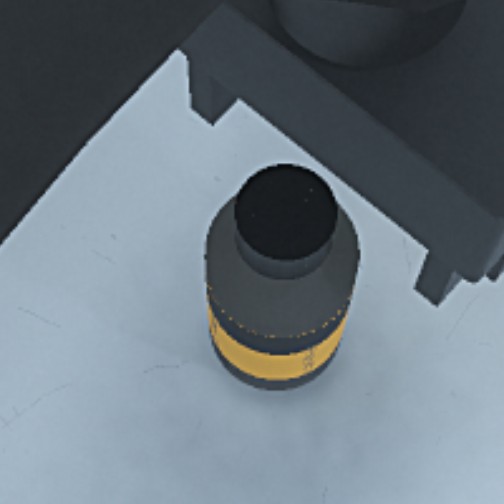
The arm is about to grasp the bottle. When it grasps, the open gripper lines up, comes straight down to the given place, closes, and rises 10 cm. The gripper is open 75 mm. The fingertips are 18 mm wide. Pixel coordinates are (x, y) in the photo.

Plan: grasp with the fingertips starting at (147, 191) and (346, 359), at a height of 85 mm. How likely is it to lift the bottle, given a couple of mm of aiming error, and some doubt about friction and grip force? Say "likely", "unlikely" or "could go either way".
could go either way
